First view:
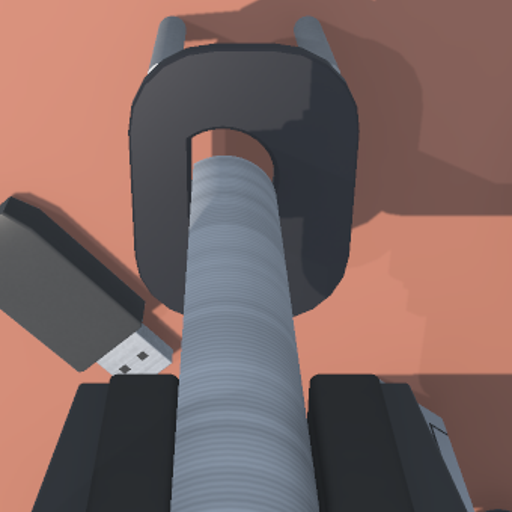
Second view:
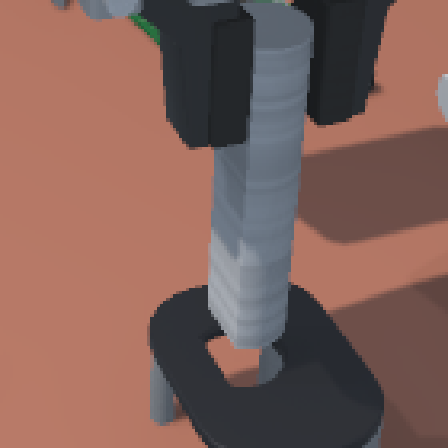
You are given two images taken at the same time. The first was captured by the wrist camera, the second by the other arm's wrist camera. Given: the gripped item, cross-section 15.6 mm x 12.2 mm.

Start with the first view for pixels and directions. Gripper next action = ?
It's lined up and straight, so slide it straight in.
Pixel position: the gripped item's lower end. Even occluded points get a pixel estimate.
(224, 202)
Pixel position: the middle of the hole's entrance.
(222, 178)
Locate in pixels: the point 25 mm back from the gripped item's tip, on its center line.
(225, 304)
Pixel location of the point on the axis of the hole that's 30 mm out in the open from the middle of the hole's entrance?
(223, 290)
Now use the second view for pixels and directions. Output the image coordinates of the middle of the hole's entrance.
(240, 353)
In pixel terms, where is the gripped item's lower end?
(243, 320)
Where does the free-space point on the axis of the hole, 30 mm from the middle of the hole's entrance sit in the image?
(249, 226)
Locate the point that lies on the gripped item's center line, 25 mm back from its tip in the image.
(250, 212)
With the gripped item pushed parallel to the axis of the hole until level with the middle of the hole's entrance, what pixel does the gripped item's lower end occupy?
(240, 352)
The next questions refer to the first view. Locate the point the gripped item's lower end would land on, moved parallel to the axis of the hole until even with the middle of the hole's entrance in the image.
(223, 178)
